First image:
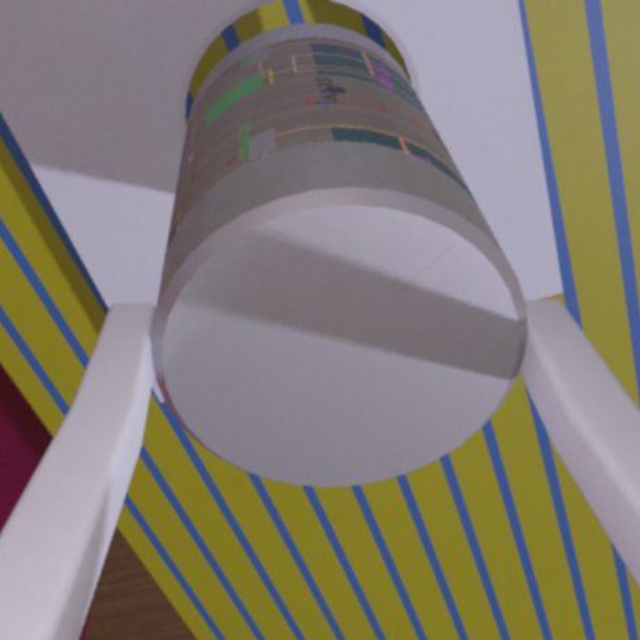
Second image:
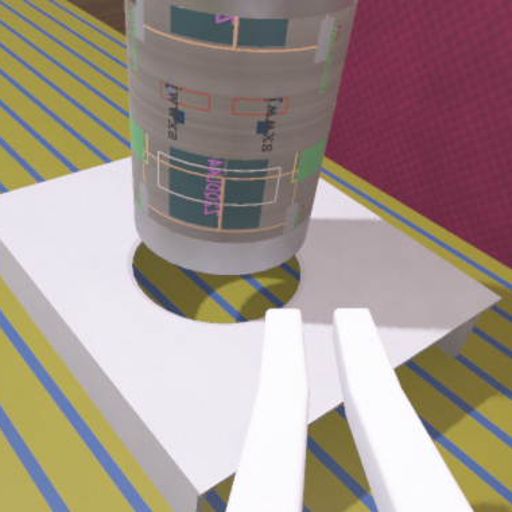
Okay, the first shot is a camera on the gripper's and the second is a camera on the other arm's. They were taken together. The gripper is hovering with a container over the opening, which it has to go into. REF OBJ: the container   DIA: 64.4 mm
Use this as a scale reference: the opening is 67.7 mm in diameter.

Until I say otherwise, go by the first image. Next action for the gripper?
It's lined up and straight, so push it straight in.
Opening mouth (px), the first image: [297, 119]
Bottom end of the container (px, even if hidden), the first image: [301, 142]
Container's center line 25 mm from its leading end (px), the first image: [307, 179]
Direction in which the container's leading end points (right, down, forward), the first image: [0.05, -0.58, 0.81]
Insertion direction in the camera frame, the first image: [0.05, -0.58, 0.81]
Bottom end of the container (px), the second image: [221, 223]
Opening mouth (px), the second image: [217, 262]
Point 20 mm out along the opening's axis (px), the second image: [221, 220]
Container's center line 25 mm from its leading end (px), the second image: [226, 163]
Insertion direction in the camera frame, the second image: [-0.08, 0.69, 0.71]
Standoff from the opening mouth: 18.8 mm
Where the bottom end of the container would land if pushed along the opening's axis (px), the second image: [217, 262]
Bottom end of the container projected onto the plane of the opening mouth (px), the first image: [298, 118]
